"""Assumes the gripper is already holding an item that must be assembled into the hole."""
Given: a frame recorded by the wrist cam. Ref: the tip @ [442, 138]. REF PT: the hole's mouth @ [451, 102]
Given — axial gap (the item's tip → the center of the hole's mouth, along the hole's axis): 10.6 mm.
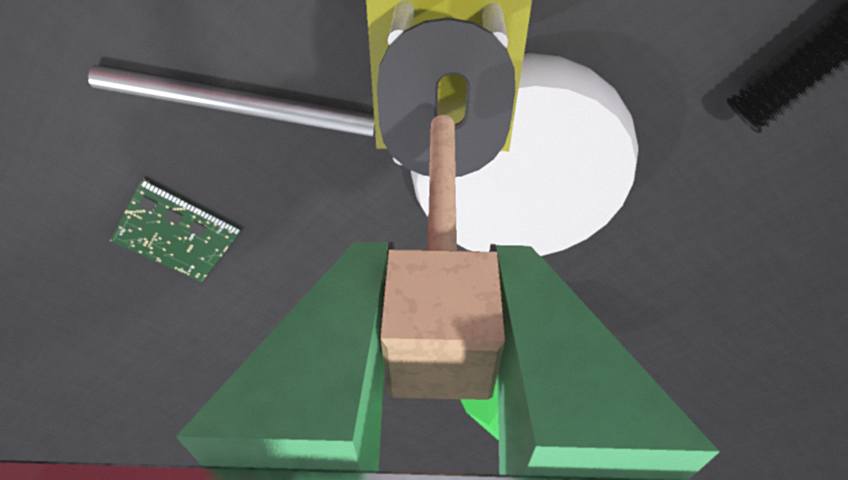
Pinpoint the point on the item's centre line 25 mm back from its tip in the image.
[441, 214]

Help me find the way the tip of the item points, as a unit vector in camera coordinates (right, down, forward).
[0.03, -0.74, 0.67]

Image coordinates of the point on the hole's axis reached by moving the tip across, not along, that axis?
[451, 126]

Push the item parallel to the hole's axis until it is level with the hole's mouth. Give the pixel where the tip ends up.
[442, 114]

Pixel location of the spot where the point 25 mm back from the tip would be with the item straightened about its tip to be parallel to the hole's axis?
[440, 209]

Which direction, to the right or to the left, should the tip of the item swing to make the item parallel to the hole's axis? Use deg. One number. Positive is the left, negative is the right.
-1

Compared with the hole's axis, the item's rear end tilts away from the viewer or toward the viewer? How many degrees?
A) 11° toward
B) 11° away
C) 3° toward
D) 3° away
D

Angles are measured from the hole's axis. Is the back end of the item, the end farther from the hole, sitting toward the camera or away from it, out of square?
Away from it

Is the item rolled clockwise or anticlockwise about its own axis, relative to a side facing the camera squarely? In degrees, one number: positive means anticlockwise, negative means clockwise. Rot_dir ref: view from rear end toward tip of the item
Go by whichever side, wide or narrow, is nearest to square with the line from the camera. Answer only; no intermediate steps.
-1

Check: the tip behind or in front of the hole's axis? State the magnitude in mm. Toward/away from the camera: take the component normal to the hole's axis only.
3.2 mm behind

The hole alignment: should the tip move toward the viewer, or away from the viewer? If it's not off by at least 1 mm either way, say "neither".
Toward

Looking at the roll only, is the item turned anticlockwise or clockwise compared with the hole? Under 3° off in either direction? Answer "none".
none

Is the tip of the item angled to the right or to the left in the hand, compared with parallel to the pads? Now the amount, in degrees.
0°
